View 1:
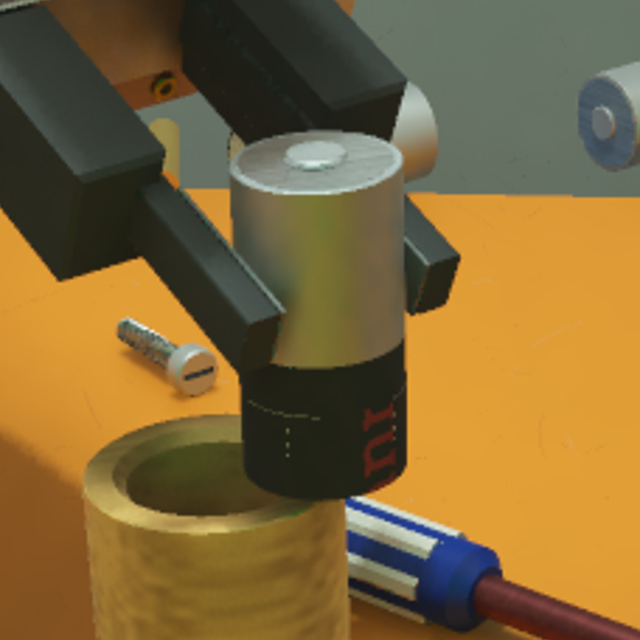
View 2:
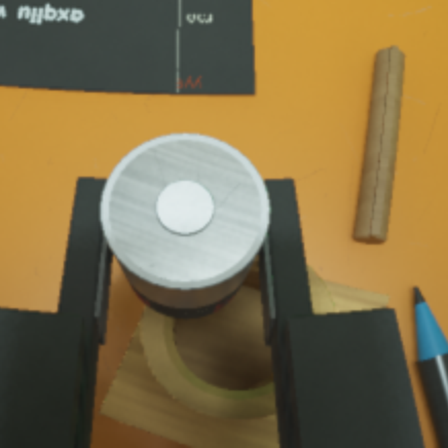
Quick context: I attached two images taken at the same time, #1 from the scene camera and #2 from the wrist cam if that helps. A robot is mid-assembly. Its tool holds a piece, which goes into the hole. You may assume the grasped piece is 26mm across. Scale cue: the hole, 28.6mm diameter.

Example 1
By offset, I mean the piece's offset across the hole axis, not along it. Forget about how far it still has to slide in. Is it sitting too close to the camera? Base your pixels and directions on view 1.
Yes

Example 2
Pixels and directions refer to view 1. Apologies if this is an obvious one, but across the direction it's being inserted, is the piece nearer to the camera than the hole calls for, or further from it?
nearer

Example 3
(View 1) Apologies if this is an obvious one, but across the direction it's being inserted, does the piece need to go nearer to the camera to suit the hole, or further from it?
further

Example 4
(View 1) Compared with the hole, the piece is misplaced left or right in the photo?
Right

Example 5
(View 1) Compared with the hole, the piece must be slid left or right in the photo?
Left

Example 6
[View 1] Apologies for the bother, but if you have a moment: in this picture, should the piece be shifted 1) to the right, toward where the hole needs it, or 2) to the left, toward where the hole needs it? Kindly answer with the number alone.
2
